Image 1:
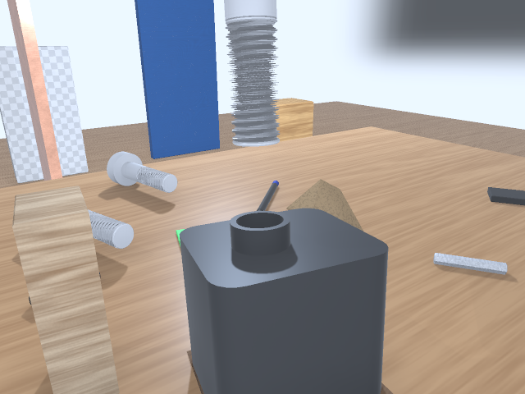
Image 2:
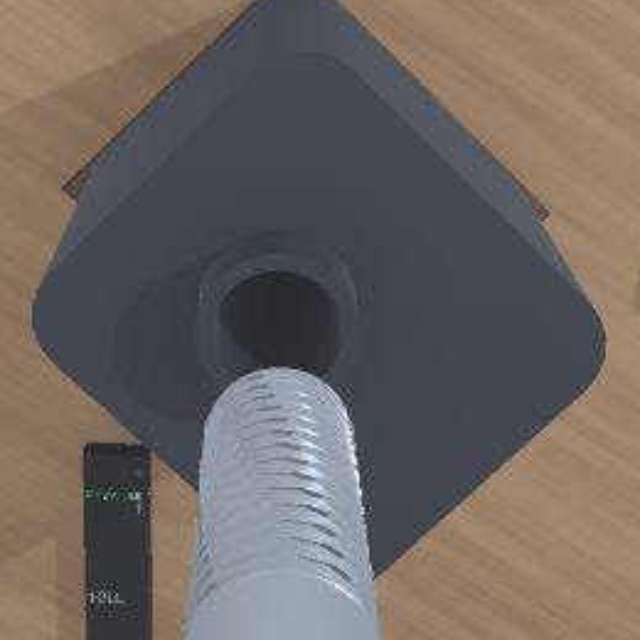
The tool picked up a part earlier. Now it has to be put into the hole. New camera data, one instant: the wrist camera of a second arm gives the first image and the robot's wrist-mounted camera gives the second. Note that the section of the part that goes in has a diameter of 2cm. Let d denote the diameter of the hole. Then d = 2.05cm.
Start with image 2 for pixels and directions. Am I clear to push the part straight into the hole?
Yes. It's lined up and straight, so slide it straight in.

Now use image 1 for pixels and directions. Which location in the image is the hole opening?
[259, 220]

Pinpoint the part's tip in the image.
[256, 143]

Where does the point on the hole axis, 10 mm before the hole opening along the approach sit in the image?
[258, 197]

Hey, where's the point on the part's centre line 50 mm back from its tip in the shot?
[250, 8]

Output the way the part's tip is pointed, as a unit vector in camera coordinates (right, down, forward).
[0.04, 0.96, 0.28]

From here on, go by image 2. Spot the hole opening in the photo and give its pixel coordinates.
[278, 332]

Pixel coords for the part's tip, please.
[279, 434]

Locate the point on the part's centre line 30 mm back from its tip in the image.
[280, 565]

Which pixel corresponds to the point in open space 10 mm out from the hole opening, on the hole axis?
[278, 359]

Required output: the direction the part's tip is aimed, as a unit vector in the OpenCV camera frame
[-0.02, -0.20, 0.98]

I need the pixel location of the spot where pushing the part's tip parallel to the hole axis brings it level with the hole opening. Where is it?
[277, 332]

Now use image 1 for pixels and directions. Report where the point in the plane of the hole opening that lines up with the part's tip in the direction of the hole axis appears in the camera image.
[259, 220]

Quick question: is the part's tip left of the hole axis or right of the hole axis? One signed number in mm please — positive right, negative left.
-0.1
